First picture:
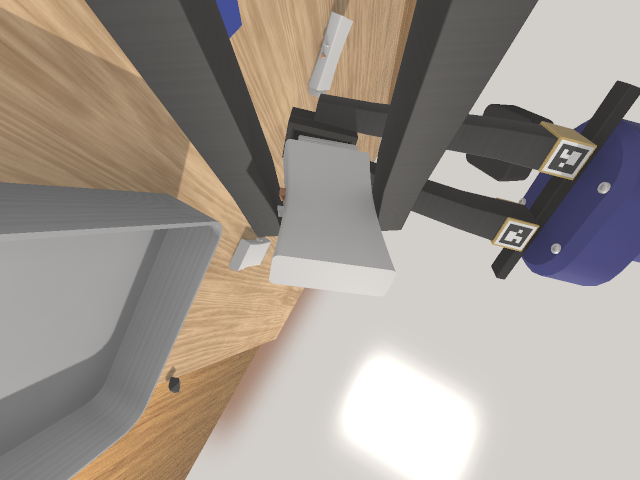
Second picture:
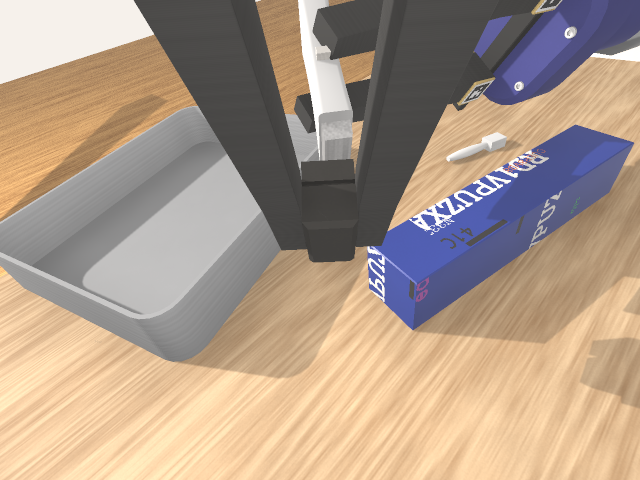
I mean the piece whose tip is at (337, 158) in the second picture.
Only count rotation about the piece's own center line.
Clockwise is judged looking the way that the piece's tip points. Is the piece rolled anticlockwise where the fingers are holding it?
no
